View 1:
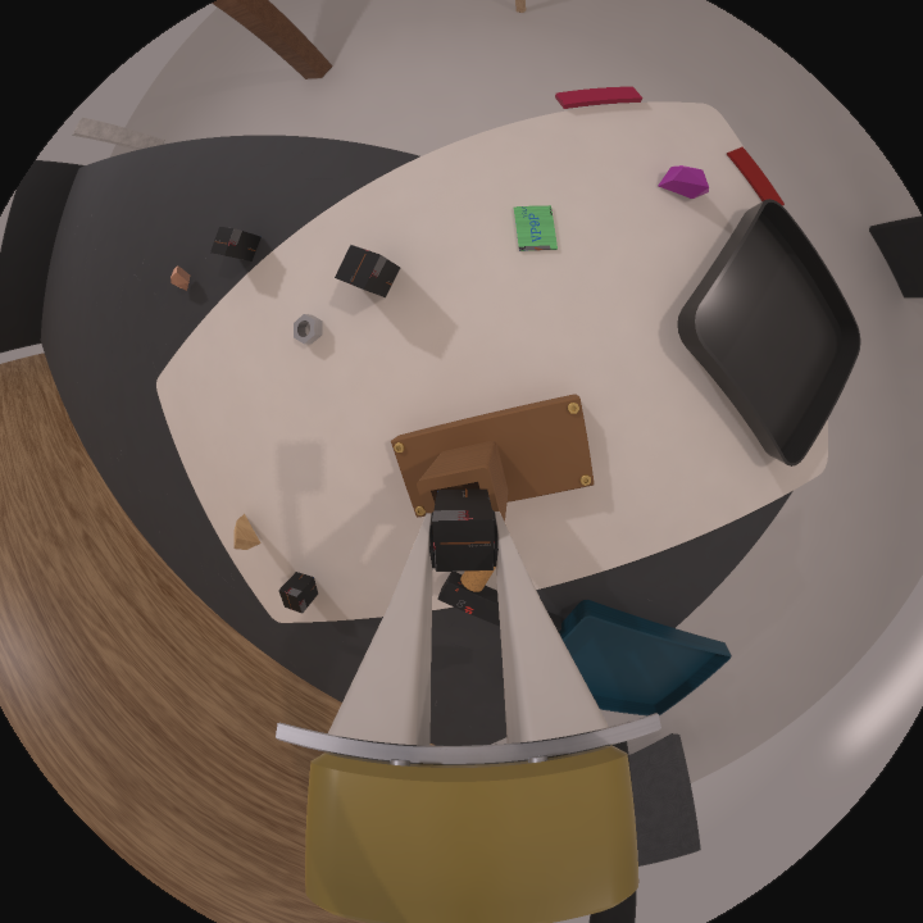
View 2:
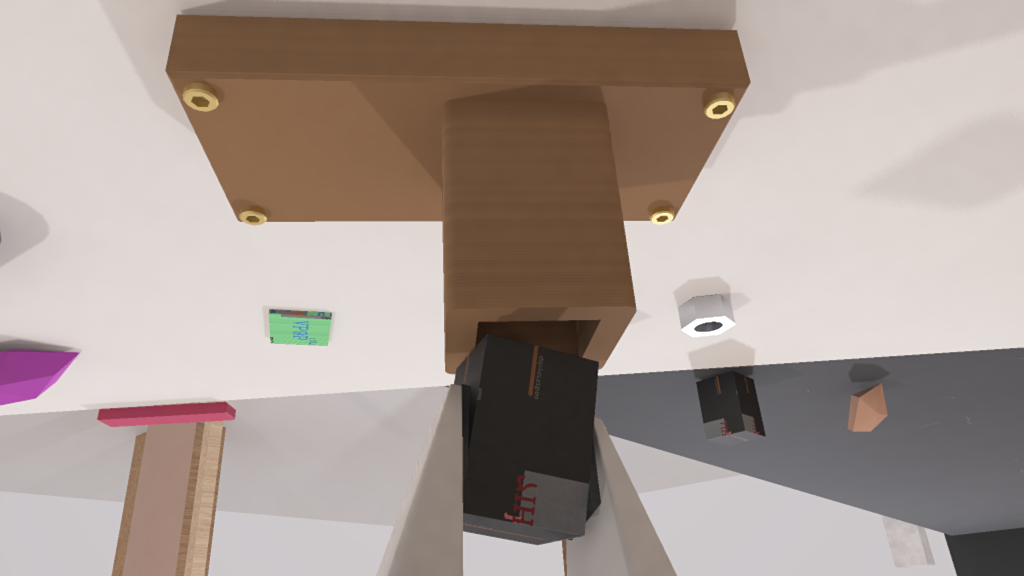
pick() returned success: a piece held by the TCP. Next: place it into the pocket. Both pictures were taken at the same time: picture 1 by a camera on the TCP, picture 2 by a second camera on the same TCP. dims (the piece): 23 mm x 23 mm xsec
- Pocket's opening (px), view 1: (460, 508)
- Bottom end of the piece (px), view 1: (463, 512)
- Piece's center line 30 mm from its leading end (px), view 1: (463, 543)
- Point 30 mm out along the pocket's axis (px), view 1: (447, 541)
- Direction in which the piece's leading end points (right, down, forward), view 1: [-0.01, -0.26, 0.96]
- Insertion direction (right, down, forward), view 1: [0.17, -0.31, 0.93]
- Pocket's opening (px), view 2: (532, 343)
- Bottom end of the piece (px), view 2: (524, 364)
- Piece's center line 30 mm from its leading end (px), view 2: (504, 515)
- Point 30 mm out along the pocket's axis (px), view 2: (544, 491)
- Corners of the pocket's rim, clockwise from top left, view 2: (478, 321), (601, 319), (579, 362), (472, 365)
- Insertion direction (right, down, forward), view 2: [-0.06, -0.90, 0.44]
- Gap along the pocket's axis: 5 mm
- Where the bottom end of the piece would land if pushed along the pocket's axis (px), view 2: (522, 344)
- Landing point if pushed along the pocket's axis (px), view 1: (464, 507)
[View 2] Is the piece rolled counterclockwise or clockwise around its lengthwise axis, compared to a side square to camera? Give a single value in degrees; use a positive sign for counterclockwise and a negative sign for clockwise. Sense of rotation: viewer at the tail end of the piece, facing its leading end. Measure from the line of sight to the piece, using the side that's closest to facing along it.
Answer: -17.3
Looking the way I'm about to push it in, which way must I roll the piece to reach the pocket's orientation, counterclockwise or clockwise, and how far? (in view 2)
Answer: Counterclockwise, 13.8°.
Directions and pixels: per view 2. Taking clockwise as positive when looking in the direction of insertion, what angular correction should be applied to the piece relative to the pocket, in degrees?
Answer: -13.8°
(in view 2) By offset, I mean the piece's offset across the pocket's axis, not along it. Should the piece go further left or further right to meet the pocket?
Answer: right
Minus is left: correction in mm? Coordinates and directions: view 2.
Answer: 2 mm
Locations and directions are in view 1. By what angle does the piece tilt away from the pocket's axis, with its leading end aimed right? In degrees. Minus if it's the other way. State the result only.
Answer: -8.7
